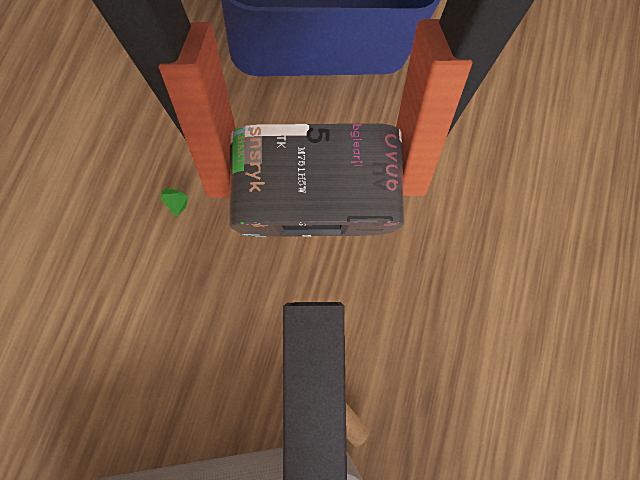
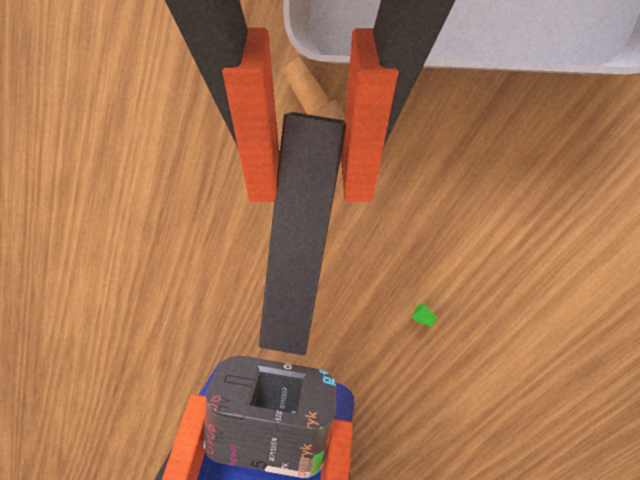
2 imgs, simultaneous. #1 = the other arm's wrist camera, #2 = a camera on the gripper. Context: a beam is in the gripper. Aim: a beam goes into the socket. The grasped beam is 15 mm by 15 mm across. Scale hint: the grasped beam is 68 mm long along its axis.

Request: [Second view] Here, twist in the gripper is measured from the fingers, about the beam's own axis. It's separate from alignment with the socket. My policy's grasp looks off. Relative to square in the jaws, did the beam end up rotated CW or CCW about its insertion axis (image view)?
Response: CW
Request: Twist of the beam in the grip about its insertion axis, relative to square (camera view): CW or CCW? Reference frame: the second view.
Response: CW
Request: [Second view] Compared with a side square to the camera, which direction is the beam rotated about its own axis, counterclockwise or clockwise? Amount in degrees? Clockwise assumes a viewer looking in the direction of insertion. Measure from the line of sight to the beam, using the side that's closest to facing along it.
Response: Clockwise, 3.5°
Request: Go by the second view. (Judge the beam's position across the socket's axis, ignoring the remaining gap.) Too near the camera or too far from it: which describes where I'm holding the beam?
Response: Too far from it.
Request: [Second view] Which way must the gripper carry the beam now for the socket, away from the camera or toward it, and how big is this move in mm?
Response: Toward the camera, 3.4 mm.
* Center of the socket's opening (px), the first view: (311, 230)
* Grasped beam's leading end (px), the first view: (313, 303)
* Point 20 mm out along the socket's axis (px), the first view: (312, 308)
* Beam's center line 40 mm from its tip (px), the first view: (315, 464)
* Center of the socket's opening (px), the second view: (278, 388)
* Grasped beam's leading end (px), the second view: (285, 336)
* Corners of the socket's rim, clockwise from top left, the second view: (260, 368), (303, 376), (298, 411), (249, 402)
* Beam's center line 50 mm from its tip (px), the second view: (307, 187)
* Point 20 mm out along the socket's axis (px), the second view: (285, 340)
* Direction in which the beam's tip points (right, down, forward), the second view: [-0.15, 0.91, 0.39]
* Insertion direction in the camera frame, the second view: [-0.15, 0.91, 0.39]
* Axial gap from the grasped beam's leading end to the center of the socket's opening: 0.0190 m
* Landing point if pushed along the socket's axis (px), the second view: (279, 381)
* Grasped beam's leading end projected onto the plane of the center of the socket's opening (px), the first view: (313, 232)
